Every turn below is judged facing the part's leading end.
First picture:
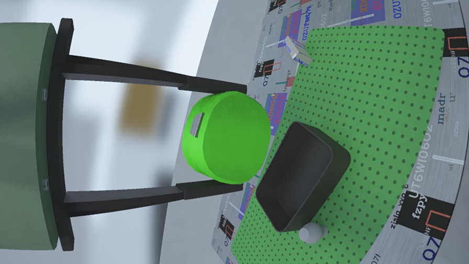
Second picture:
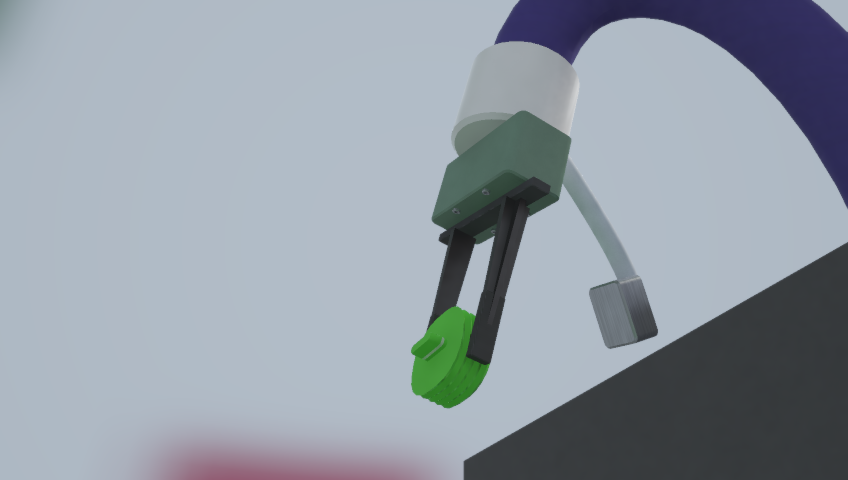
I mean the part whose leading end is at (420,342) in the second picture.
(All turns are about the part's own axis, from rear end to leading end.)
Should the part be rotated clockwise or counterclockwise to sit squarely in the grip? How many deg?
17° clockwise
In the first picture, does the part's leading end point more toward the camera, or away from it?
away
